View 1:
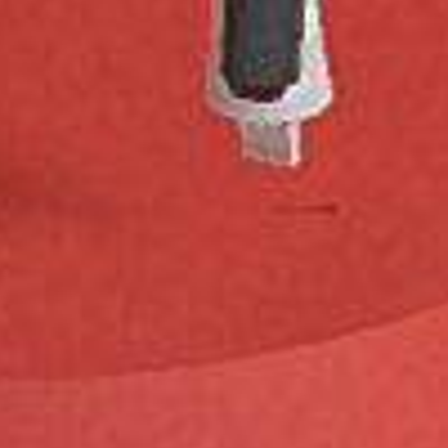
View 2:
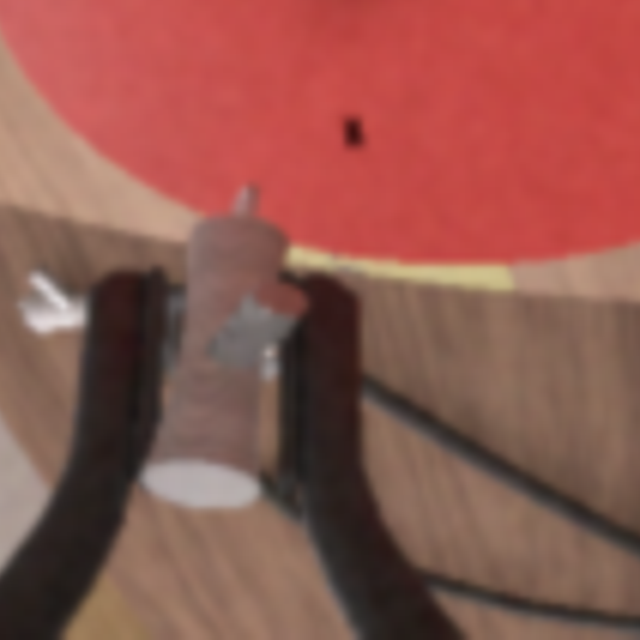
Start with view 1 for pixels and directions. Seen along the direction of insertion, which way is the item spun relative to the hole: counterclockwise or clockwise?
It's spun clockwise.

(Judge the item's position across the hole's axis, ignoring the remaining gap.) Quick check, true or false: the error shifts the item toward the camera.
True

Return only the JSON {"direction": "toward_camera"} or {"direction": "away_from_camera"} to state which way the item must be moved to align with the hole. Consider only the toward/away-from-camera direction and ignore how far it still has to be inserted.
{"direction": "away_from_camera"}

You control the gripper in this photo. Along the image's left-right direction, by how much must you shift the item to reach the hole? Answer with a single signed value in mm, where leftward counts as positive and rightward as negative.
-2.4 mm

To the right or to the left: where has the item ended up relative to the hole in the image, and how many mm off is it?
To the left, 2.4 mm
